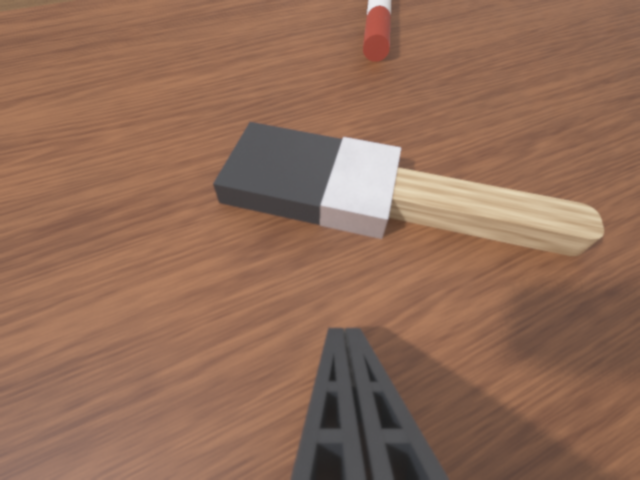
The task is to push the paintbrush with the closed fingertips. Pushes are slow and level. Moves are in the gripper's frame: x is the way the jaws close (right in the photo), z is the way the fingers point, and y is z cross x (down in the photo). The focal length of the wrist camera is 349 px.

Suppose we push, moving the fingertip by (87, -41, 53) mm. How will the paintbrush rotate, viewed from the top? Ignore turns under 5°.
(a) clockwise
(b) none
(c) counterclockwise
c
